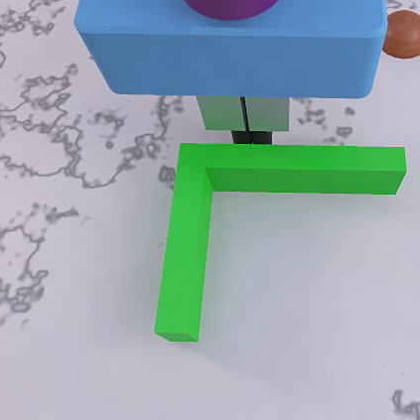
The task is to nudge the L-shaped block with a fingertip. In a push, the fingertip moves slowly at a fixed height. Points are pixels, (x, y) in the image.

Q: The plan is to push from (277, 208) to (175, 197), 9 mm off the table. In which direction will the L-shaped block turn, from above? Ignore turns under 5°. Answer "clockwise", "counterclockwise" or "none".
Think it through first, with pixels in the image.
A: In the image, it goes mostly left.
The center of mass is at (251, 202).
The push's line passes through the center of mass.
Pushing left, through the center of mass, slides it with almost no turn.
Answer: none
